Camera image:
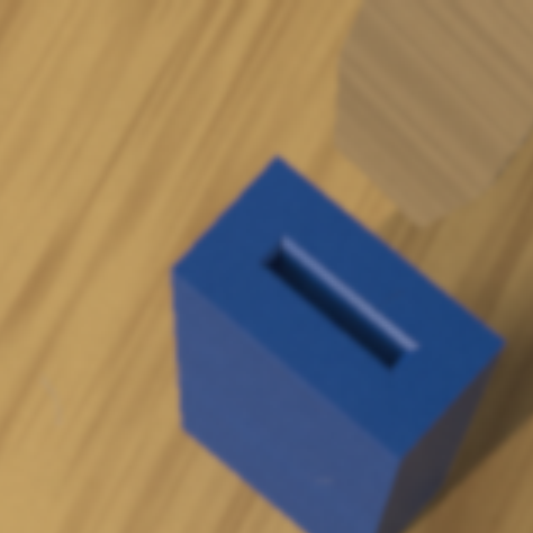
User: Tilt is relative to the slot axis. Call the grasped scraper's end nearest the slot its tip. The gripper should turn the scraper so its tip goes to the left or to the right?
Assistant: So the tip goes to the right.
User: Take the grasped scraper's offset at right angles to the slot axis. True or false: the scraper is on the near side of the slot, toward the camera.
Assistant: True
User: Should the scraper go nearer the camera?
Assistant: No
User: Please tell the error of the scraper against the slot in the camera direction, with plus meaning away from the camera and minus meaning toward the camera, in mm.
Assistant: -1.0 mm
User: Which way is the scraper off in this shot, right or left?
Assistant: It's off to the right.
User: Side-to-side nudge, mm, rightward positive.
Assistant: -1.4 mm
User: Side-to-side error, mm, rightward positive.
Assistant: 1.4 mm
